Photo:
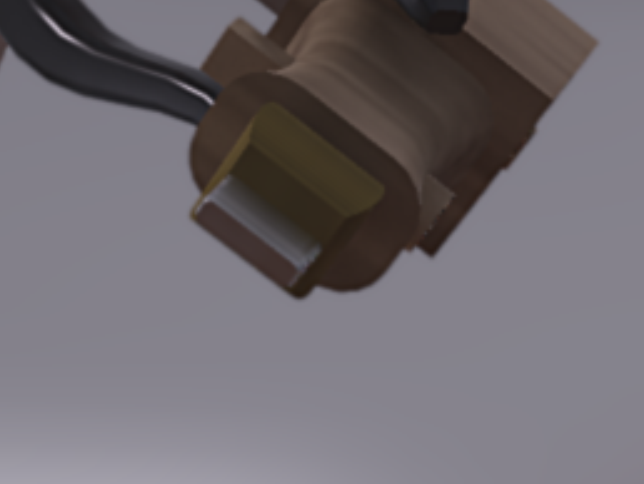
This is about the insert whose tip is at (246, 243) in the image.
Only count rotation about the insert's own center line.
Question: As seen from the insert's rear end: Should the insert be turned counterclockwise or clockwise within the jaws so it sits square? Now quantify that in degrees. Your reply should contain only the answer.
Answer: Clockwise, 8 degrees
